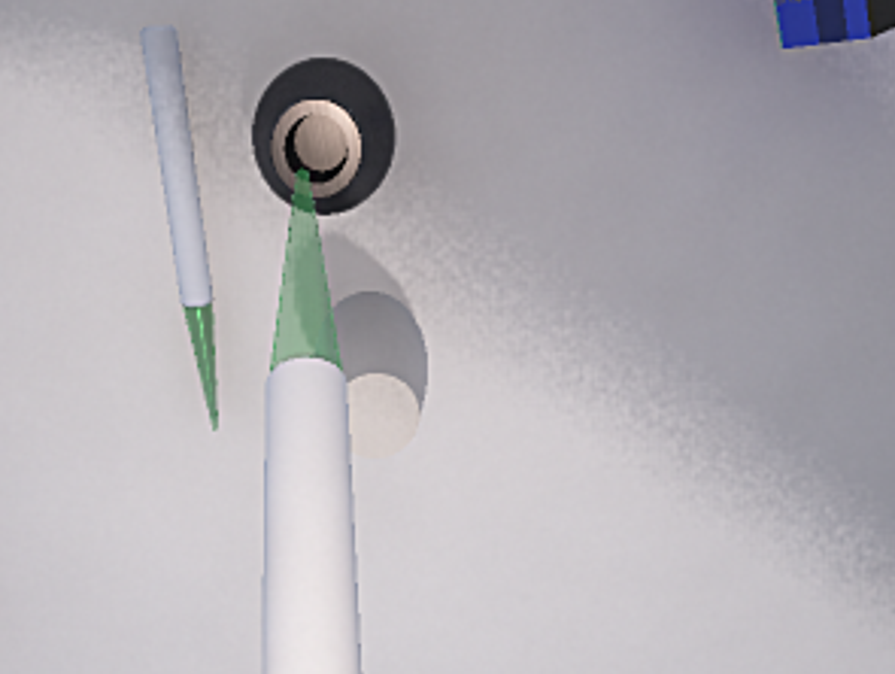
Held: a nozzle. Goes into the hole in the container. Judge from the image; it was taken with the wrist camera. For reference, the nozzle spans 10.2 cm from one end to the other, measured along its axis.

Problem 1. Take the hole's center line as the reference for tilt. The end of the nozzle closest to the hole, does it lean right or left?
It leans left.
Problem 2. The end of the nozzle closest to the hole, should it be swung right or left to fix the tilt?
It should be swung right.
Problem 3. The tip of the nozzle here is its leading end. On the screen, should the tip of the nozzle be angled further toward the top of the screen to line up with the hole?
No
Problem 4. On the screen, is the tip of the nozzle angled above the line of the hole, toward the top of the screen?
Yes
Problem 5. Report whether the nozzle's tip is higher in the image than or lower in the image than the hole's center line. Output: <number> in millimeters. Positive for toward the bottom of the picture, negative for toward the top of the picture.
0.8
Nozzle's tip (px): [302, 174]
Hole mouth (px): [316, 149]
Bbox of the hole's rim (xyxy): [284, 114, 348, 183]
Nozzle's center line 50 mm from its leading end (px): [308, 484]
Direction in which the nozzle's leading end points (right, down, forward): [-0.03, -0.84, 0.53]
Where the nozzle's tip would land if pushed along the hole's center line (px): [315, 154]
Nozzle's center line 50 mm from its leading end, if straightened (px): [273, 218]
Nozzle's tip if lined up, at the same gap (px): [303, 168]
